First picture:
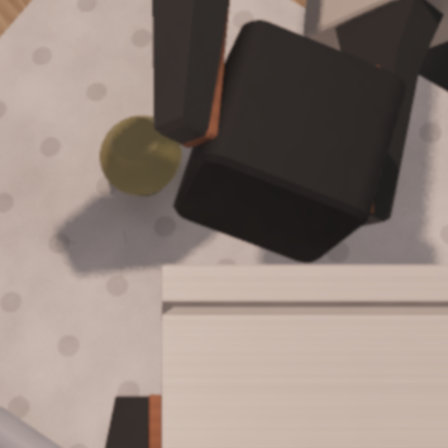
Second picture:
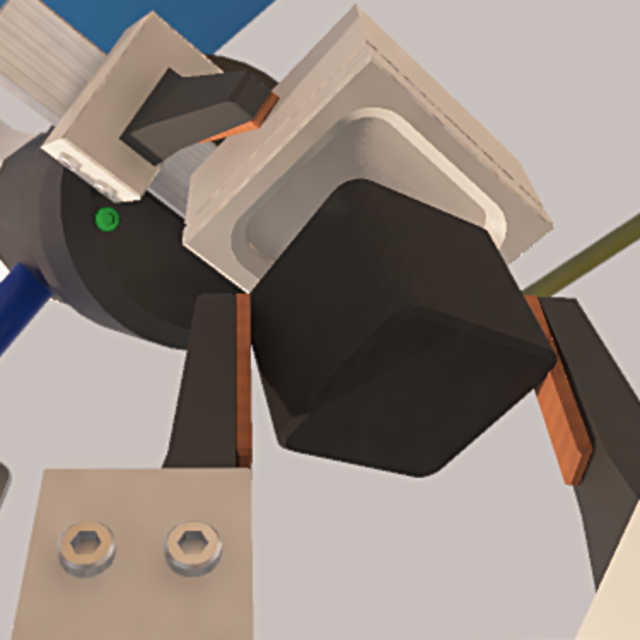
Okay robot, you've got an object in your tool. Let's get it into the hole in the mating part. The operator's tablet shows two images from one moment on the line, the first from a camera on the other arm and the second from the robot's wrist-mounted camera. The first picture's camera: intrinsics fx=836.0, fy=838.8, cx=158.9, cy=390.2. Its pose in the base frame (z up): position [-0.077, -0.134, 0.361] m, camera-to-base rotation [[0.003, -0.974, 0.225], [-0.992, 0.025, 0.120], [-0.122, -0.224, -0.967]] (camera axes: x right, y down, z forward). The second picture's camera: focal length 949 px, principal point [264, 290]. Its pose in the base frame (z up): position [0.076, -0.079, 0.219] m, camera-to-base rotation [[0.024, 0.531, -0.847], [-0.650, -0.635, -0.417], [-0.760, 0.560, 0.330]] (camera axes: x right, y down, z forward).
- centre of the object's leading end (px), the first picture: [262, 217]
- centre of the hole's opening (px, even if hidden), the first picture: [292, 309]
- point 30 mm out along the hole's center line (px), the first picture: [285, 113]
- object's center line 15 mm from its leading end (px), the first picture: [291, 125]
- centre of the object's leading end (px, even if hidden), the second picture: [364, 270]
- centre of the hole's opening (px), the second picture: [368, 236]
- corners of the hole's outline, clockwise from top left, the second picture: [232, 242], [370, 109], [504, 231], [366, 346]
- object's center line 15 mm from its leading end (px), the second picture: [401, 361]
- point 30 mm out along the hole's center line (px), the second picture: [394, 369]
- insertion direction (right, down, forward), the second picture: [-0.01, -0.54, 0.84]
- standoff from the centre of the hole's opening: 14 mm
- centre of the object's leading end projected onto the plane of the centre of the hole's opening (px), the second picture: [354, 216]
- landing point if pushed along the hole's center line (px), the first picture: [264, 311]
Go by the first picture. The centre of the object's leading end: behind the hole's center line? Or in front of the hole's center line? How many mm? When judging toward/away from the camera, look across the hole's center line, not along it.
behind, 1 mm
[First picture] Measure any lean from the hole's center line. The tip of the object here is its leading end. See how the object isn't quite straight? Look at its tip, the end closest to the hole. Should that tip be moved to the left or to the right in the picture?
Right
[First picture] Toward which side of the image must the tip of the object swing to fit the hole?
Right
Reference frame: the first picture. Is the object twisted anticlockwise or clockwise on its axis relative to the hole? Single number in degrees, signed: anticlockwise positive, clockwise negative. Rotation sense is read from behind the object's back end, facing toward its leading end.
10
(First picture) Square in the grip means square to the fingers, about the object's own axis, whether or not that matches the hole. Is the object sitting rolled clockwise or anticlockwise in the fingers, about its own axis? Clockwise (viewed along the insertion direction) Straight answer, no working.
clockwise
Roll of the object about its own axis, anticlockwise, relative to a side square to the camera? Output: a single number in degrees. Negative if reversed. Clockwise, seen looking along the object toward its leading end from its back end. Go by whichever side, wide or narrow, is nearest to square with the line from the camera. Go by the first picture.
10
